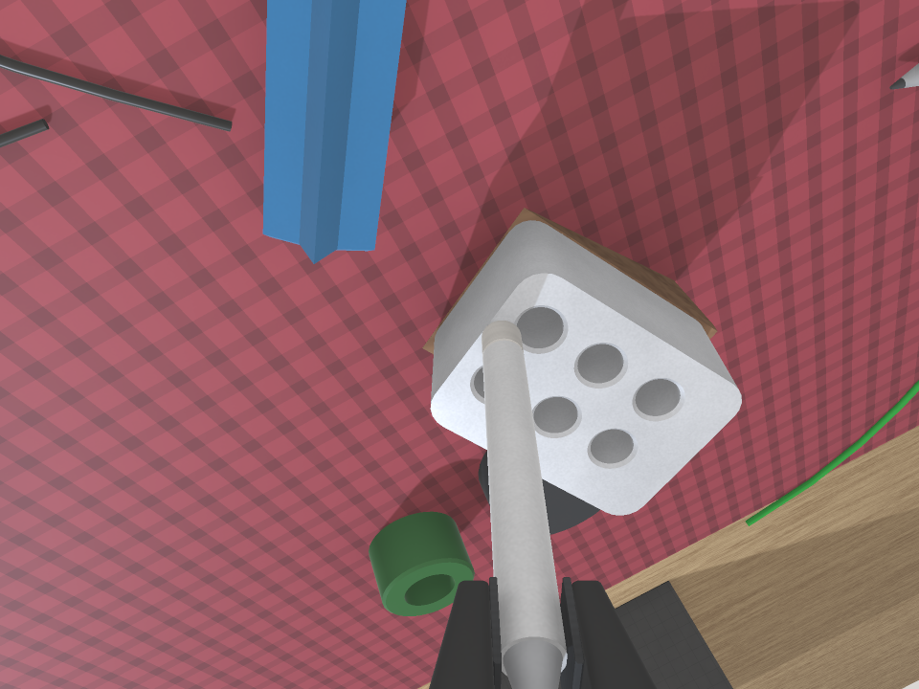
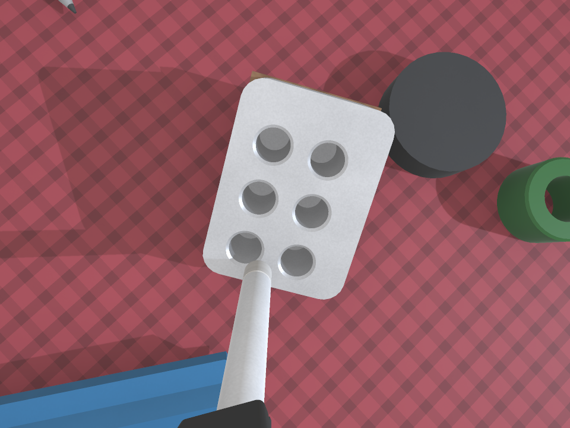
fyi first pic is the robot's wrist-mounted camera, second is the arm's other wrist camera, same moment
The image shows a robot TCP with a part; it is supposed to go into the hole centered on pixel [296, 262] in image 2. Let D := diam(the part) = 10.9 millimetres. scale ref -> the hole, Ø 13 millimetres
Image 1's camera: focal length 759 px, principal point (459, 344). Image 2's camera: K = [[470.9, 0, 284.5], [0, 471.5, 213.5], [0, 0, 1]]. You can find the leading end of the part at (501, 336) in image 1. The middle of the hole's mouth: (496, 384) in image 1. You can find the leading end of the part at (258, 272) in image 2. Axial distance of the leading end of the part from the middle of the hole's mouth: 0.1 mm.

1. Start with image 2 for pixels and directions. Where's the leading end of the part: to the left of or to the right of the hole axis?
Left
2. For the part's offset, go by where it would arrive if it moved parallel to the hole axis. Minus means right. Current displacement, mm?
15.3 mm
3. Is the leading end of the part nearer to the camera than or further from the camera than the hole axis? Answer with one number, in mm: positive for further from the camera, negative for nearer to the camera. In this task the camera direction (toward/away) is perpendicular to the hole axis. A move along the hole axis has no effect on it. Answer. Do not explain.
4.5
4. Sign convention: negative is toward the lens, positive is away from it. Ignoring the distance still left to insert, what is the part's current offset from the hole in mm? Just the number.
4.5
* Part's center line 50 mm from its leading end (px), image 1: (512, 448)
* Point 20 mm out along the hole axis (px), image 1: (499, 425)
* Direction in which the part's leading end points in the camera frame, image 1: [0.00, -0.50, 0.87]
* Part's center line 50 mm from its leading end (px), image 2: (249, 339)
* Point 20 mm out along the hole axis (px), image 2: (298, 284)
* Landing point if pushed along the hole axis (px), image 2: (258, 271)
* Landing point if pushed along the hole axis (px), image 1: (501, 335)
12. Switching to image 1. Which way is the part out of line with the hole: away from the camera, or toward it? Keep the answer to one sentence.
It is out of line toward the camera.
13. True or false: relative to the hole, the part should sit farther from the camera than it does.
True
